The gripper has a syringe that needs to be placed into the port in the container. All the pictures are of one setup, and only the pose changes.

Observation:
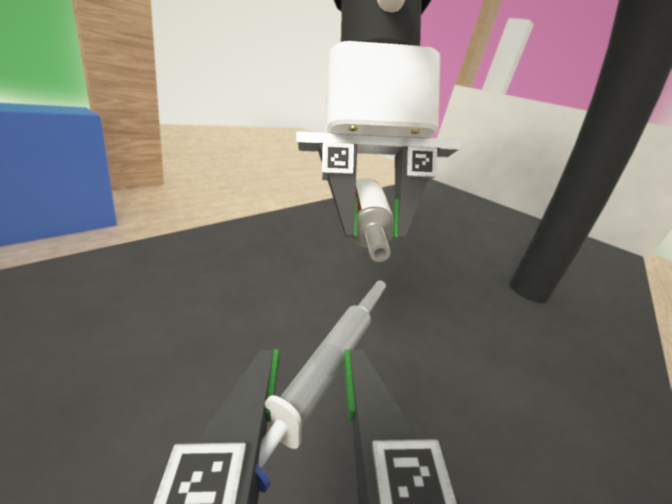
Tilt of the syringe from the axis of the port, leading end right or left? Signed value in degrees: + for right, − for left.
29.2

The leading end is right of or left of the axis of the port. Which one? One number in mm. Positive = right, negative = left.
-3.7
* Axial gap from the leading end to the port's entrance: 26.6 mm

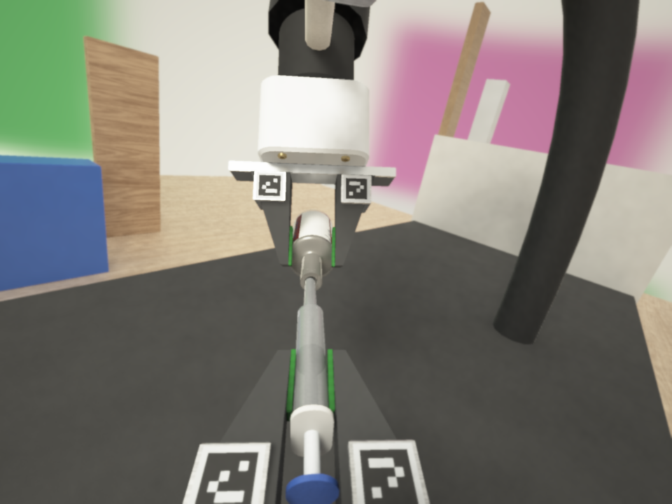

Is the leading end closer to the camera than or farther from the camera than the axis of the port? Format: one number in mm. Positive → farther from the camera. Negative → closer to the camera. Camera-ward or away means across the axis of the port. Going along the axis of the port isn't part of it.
-3.1

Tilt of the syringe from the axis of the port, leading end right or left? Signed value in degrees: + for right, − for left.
-1.7

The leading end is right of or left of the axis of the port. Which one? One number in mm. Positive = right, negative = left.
-0.6
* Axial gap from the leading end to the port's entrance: 5.0 mm

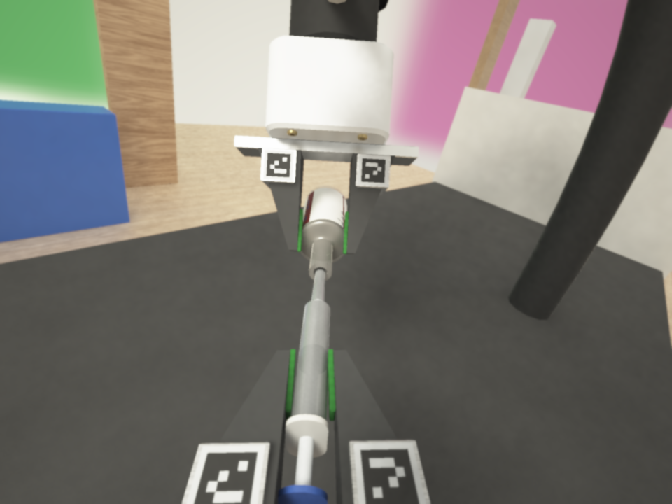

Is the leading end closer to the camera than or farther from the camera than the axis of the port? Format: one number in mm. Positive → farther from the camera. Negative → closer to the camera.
0.4

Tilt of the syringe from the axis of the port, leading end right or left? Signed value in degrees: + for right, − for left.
0.0

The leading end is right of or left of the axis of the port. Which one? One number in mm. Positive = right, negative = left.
0.0
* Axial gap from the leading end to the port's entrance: 0.2 mm

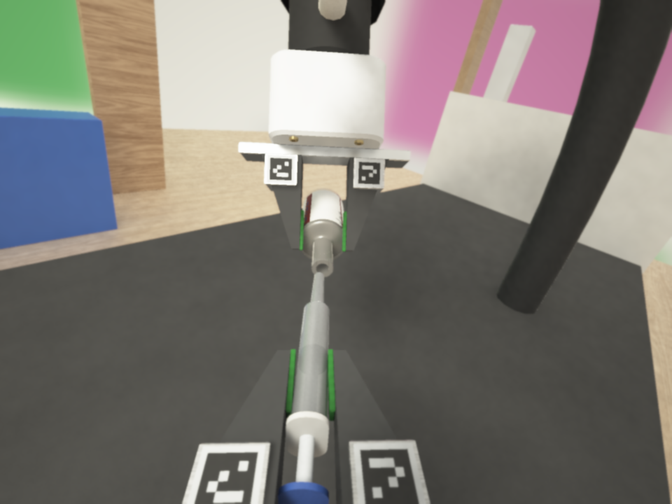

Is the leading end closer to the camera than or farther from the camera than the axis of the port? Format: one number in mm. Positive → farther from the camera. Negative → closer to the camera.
-3.1

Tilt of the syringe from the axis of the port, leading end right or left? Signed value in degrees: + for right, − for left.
1.6

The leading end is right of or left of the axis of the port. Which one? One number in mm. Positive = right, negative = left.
-1.6
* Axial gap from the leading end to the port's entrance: 10.4 mm

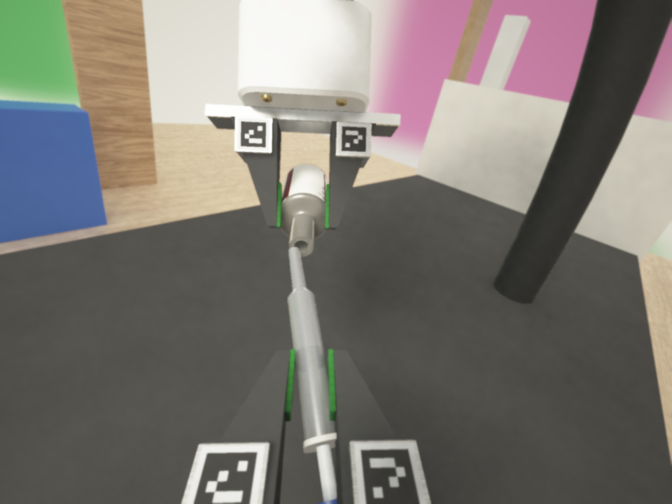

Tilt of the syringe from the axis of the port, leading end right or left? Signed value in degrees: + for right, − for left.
-11.4

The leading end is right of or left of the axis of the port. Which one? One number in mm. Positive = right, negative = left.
-3.2
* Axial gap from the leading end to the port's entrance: 3.3 mm

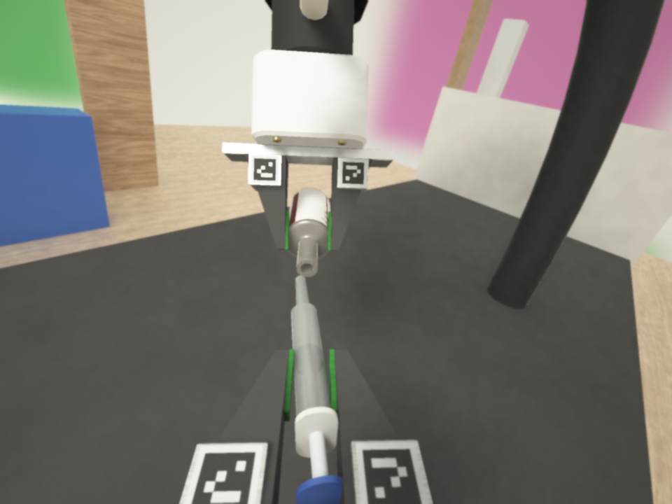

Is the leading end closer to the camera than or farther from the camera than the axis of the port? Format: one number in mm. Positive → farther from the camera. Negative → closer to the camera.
-2.3

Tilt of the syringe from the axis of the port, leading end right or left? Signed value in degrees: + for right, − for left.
-5.9

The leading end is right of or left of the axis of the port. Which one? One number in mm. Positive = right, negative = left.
-3.0
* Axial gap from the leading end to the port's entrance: 12.3 mm

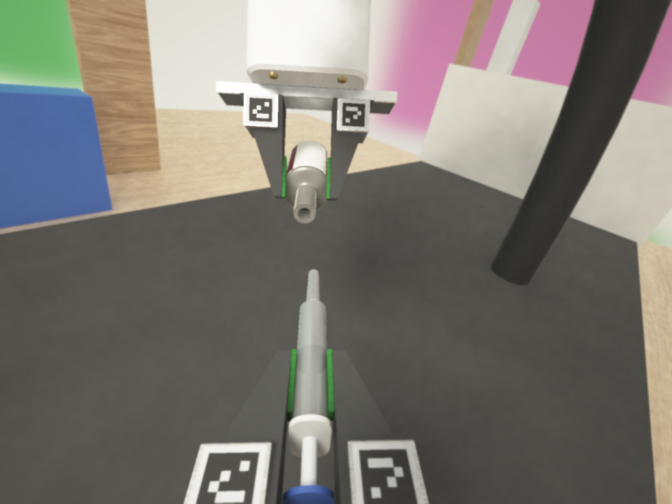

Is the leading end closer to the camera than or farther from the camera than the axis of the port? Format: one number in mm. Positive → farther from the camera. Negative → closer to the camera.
20.1

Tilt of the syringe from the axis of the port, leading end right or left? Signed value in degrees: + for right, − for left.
-0.5

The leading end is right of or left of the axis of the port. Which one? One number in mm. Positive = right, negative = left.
6.6
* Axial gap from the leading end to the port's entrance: 22.9 mm

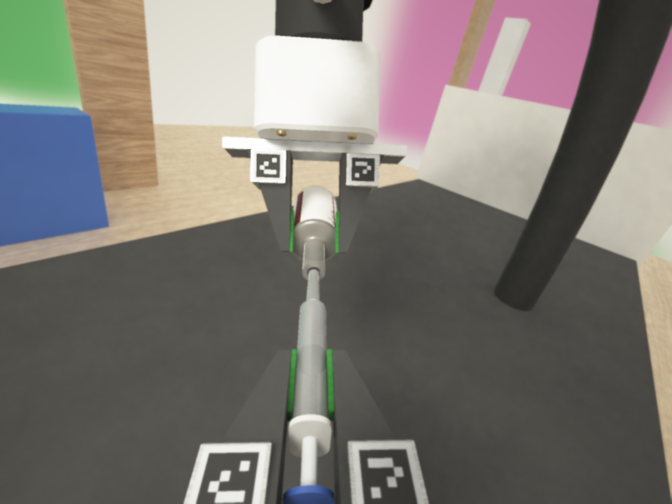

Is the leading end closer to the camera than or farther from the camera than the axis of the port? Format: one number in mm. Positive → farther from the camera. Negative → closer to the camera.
0.0

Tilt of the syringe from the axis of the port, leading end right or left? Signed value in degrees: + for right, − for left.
0.0

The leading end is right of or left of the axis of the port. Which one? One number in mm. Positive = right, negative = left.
0.0
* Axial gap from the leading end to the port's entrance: 0.6 mm
